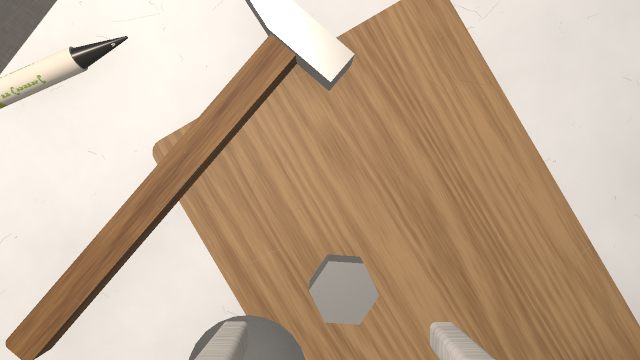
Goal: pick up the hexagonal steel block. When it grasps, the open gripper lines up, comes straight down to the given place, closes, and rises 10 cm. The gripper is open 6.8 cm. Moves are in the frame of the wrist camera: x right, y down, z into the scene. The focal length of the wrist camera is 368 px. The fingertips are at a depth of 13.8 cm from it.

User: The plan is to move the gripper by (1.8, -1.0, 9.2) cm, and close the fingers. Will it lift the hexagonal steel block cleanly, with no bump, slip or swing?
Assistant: No.

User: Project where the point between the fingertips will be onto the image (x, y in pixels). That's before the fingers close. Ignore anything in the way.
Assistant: (361, 257)
